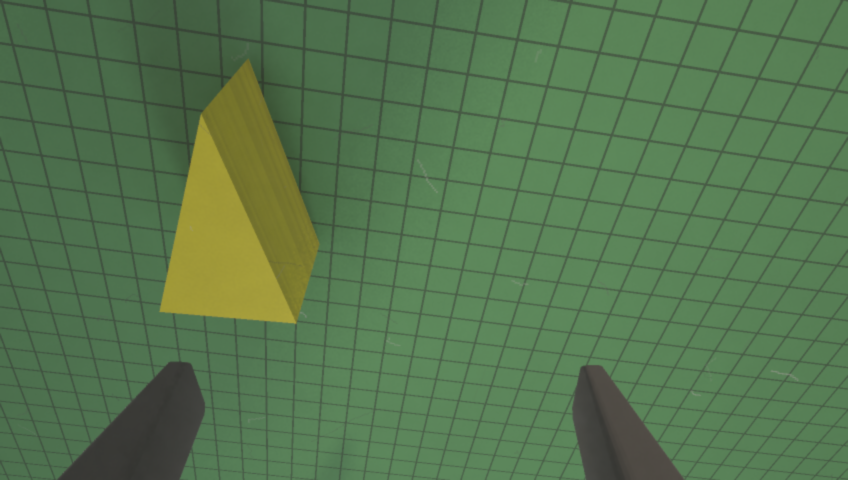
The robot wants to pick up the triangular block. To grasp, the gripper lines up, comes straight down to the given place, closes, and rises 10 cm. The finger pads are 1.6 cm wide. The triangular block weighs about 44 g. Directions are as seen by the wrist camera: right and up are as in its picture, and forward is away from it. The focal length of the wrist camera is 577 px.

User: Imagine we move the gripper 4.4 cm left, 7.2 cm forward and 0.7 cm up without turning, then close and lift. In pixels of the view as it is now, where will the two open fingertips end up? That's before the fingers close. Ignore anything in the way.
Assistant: (147, 306) and (377, 308)

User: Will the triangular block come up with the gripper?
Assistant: No.

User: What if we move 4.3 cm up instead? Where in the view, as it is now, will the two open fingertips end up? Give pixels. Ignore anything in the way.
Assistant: (198, 168) and (576, 168)

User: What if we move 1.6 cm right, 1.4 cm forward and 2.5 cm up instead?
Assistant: (294, 254) and (631, 255)

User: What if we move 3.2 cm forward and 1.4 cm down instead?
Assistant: (247, 409) and (542, 412)
